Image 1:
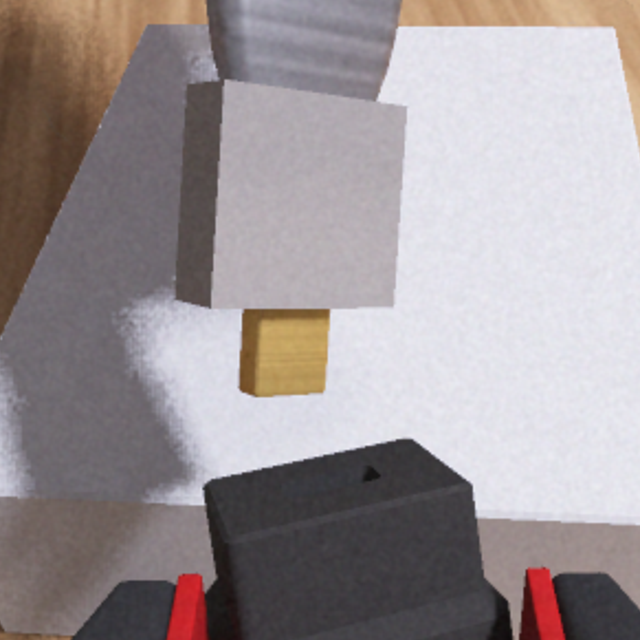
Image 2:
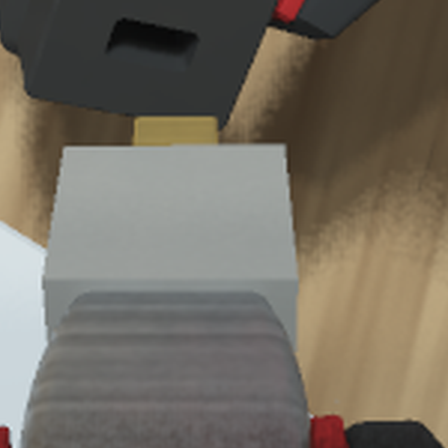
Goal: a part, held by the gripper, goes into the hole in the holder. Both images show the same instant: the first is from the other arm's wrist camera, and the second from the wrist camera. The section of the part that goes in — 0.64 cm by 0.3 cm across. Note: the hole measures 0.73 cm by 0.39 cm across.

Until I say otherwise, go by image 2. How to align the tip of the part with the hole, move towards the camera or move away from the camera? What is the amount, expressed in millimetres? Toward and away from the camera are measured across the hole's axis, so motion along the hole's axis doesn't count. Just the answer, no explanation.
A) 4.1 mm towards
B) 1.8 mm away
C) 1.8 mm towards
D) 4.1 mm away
A

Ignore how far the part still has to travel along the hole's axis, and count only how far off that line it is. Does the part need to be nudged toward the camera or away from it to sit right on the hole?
Toward it

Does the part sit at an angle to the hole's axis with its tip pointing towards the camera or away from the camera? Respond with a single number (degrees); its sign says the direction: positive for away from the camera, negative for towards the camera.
6.6

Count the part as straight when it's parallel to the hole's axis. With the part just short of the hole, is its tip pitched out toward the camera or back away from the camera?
Back away from the camera

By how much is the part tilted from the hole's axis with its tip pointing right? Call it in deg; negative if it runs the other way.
10.0

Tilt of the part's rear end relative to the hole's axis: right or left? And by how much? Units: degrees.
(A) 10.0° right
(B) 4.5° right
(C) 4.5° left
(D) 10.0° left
D

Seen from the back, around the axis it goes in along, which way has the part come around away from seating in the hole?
Counterclockwise

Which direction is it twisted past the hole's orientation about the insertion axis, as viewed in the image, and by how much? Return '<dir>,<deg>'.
counterclockwise,20.3

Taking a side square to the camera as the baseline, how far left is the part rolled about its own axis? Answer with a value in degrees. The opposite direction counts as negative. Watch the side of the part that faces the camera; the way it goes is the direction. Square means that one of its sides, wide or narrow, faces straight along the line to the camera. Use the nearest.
2.9
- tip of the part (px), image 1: (281, 392)
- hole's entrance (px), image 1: (330, 481)
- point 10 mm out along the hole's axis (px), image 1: (311, 350)
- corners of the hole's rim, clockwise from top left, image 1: (277, 484), (369, 464), (383, 477), (287, 499)
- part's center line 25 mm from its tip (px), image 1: (302, 66)
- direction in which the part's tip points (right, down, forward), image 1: [-0.07, 1.00, 0.04]
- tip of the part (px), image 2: (176, 131)
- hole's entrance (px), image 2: (152, 45)
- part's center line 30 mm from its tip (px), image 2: (168, 394)
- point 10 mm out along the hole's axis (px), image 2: (174, 114)
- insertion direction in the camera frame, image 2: [-0.15, -0.51, 0.85]
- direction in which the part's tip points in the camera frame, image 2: [0.05, -0.46, 0.88]
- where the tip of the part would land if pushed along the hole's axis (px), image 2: (161, 86)
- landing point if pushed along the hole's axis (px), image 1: (293, 474)
